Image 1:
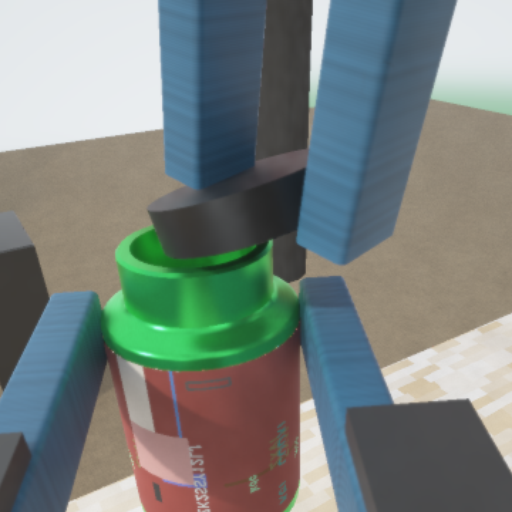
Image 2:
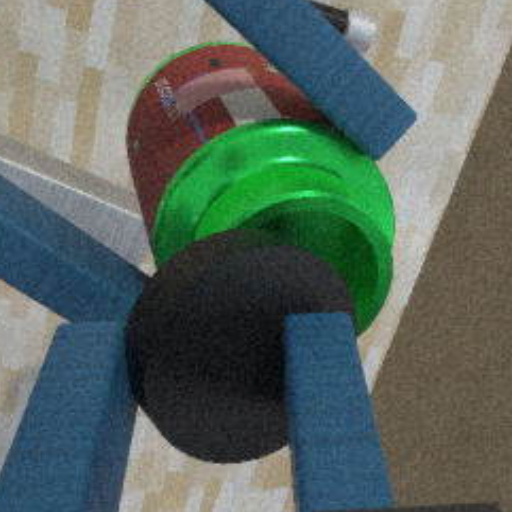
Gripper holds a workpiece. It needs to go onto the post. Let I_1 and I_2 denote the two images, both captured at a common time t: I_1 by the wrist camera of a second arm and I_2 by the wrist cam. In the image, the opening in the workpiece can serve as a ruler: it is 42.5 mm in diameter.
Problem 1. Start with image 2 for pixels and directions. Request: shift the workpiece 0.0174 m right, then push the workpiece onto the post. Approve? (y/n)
No. Tilt the workpiece's tail end 16° left, pivoting on its leading end. Then make that move, and slide it straight on.

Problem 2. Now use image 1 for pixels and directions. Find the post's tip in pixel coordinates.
(194, 241)

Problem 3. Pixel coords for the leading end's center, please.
(252, 222)

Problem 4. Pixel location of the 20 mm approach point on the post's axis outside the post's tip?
(185, 165)

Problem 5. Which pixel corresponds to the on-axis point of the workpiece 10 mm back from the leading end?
(239, 183)

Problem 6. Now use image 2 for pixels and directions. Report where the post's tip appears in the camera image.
(301, 286)

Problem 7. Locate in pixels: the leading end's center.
(232, 337)

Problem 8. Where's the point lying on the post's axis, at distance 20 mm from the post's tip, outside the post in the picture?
(328, 336)

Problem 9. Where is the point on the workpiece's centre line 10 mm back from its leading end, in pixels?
(254, 357)

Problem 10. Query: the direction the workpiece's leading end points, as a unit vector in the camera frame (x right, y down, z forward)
[-0.52, -0.44, 0.74]

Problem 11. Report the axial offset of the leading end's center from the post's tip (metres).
0.0072 m

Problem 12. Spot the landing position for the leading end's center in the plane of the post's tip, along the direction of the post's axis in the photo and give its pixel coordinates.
(225, 319)

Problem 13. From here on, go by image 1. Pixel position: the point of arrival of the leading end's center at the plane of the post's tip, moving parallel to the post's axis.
(253, 249)

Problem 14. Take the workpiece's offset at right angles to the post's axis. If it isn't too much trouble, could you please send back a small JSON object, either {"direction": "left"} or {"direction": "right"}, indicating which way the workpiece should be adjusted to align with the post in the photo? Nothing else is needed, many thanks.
{"direction": "left"}
